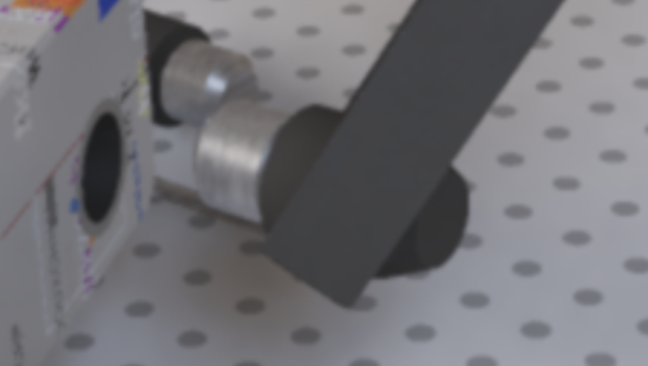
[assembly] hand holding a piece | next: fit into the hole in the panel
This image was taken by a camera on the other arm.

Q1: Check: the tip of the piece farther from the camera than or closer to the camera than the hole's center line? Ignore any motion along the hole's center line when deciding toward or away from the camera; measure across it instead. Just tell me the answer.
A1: Closer
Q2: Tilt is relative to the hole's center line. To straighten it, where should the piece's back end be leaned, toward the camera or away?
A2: It should be leaned away from the camera.
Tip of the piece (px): (216, 149)
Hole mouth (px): (102, 167)
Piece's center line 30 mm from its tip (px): (407, 208)
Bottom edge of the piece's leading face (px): (207, 187)
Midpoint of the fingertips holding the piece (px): (342, 210)
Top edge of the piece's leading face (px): (225, 111)
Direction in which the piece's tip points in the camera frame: [-0.78, -0.14, 0.62]
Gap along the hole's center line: 16.7 mm
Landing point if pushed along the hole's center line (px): (98, 135)
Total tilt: 19 deg
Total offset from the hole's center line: 4.9 mm
